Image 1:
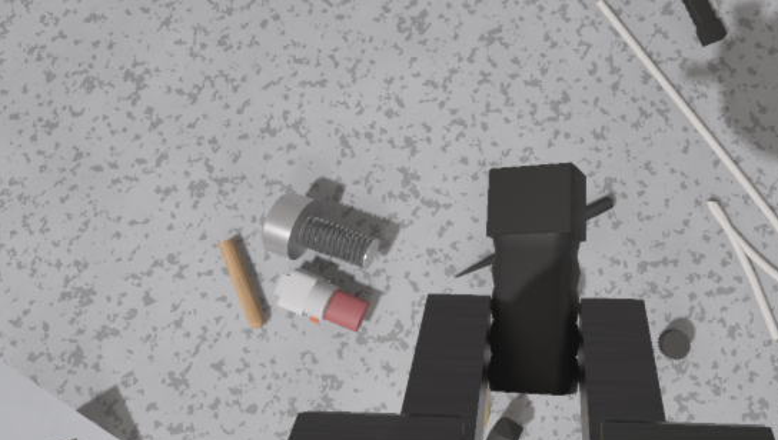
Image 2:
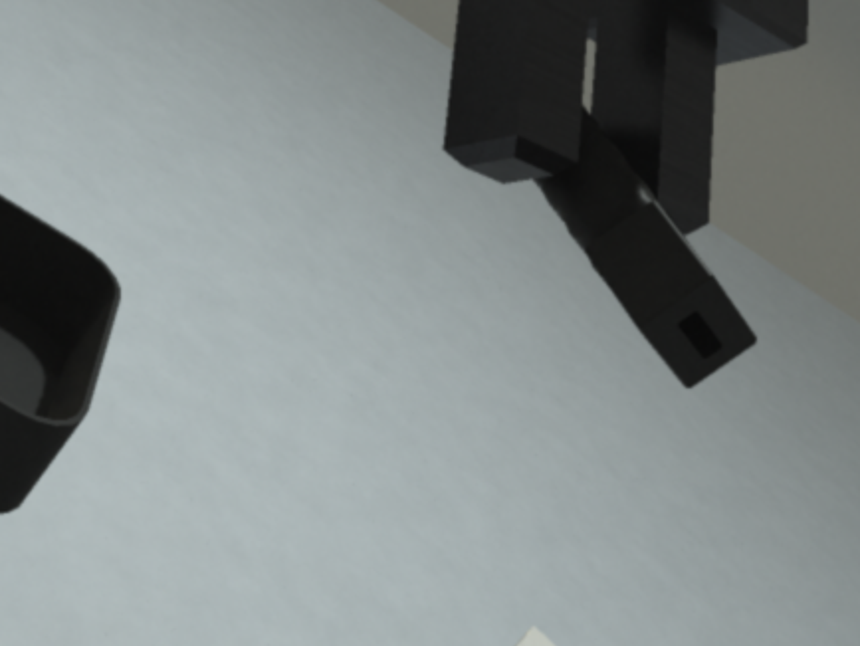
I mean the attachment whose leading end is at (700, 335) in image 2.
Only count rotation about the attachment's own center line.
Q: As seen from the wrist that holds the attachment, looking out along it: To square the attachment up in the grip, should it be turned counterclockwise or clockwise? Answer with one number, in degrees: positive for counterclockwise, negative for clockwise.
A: -19
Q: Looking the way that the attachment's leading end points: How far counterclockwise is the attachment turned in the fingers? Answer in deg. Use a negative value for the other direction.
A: 19
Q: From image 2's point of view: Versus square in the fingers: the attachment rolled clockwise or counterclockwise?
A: Clockwise
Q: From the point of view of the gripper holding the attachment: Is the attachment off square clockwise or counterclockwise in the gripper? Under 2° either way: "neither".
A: Counterclockwise
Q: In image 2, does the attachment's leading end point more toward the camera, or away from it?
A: Toward
